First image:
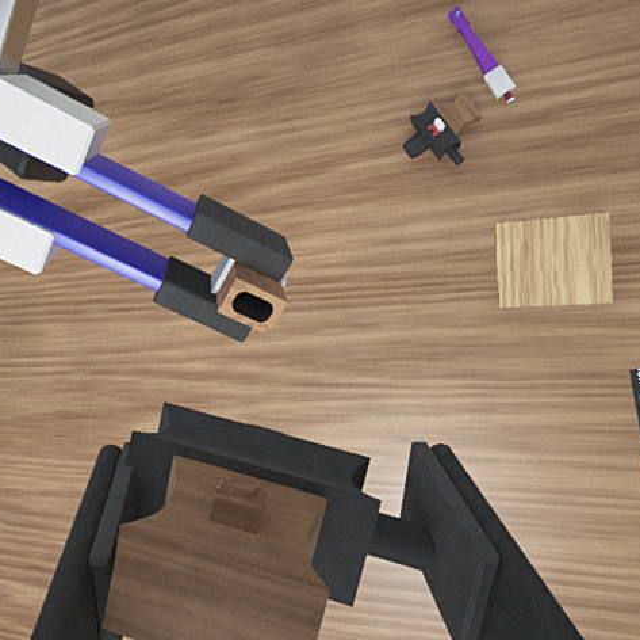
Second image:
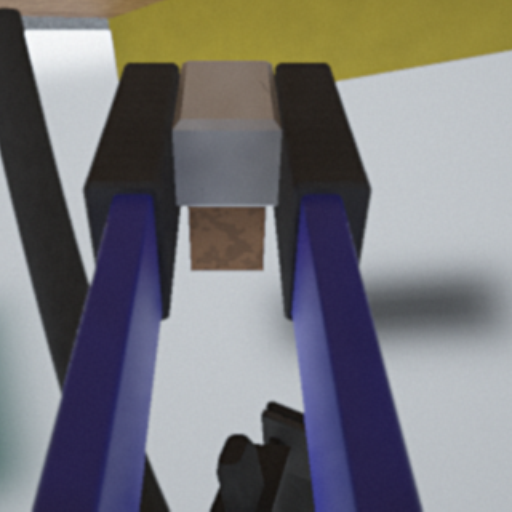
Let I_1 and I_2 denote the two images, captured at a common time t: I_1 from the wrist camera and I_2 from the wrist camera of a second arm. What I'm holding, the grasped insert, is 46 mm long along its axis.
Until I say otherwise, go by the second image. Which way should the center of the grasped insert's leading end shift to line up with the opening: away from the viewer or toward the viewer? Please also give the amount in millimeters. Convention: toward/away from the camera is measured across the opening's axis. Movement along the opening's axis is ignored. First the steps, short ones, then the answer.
The second image: tip at (233, 448), opening at (227, 235)
The first image: tip at (263, 442), opening at (252, 307)
Let g be the gap along the axis, d the offset away from the second image's camera, and s the offset to the right in the second image
s ≈ 1.6 mm
In the second image it looks 50.0 mm out along the axis: 0.73 g - 0.68 d + 0.01 s = 50.0
In the first image it looks 25.5 mm out along the axis: 0.44 g + 0.54 d - 0.72 s = 25.5
Solving: g = 65.1 mm, d = -3.7 mm
=> Away, 3.7 mm
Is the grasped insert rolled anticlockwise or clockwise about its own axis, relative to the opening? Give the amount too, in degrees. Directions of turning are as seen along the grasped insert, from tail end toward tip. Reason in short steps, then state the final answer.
Across its tip, its midline runs from (222, 447) to (244, 449)
Matched to the opening, that would run from (221, 450) to (245, 446)
So it's rolled about 17° anticlockwise
=> Anticlockwise, 17 degrees
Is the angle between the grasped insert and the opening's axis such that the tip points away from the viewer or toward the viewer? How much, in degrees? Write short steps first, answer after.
Tip at (233, 448)
10 mm back along its center line: (241, 483)
If it were straight, that would be at (233, 470)
The difference has a component of 14.5 px toward the viewer
At about 4.24 px/mm, that's 14.5 / 4.24 = 3.4 mm
Its tail end leans asin(3.4 / 10) = 20° that way, so its tip points away from the viewer
=> Away, 20 degrees
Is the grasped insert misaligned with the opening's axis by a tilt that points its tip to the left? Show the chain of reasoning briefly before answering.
Tip at (233, 448)
10 mm back along its center line: (241, 483)
If it were straight, that would be at (233, 470)
The difference has a component of 8.6 px to the right
At about 4.09 px/mm, that's 8.6 / 4.09 = 2.1 mm
Its tail end leans asin(2.1 / 10) = 12° that way, so its tip points to the left
=> Yes
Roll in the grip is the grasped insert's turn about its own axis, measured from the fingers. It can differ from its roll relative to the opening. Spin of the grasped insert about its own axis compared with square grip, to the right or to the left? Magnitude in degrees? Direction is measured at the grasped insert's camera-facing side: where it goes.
Right, 12 degrees
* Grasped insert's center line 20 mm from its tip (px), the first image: (248, 490)
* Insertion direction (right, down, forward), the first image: [-0.03, -0.45, 0.89]
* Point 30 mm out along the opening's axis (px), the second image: (227, 340)
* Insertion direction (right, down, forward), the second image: [0.00, -0.84, -0.54]
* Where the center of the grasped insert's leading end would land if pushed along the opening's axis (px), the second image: (235, 250)
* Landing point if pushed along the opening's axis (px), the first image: (243, 297)
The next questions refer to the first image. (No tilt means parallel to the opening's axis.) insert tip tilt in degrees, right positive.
9
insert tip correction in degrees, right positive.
-9
